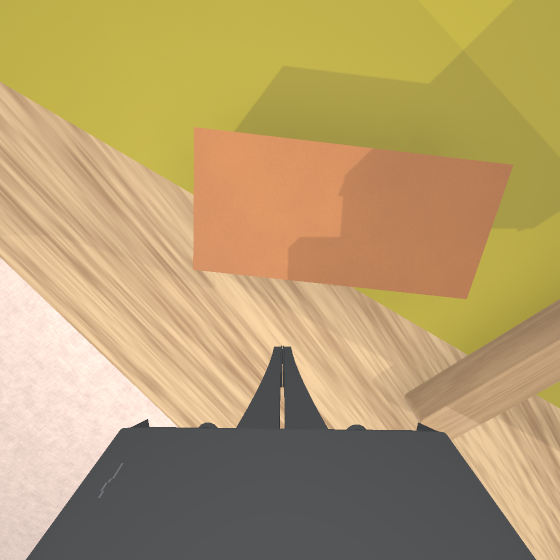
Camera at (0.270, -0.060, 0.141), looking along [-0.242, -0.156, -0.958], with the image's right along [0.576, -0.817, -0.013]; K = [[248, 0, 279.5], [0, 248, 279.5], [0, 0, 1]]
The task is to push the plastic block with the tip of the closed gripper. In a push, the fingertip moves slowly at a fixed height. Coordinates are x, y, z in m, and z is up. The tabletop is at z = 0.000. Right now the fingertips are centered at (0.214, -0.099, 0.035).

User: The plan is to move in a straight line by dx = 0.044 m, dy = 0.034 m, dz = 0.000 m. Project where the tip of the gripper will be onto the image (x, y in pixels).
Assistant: (276, 237)

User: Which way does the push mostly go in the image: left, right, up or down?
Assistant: up

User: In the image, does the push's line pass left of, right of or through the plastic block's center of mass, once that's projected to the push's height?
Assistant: Left of it

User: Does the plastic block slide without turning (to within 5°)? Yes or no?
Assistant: No
